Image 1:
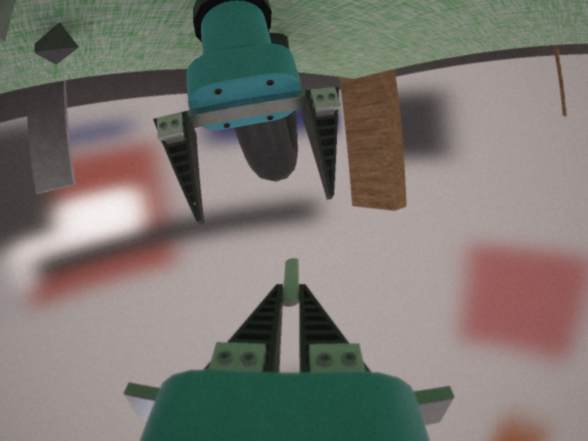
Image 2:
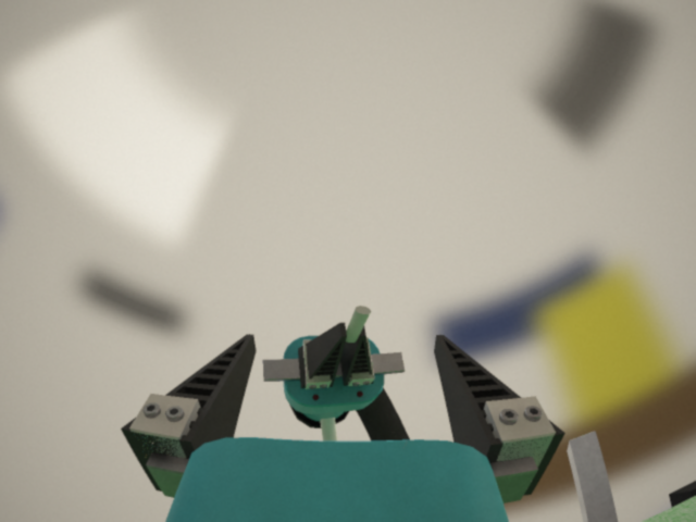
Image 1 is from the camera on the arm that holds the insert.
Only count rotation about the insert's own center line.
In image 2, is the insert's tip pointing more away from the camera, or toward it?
toward
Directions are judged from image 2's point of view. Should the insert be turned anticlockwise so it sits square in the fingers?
yes
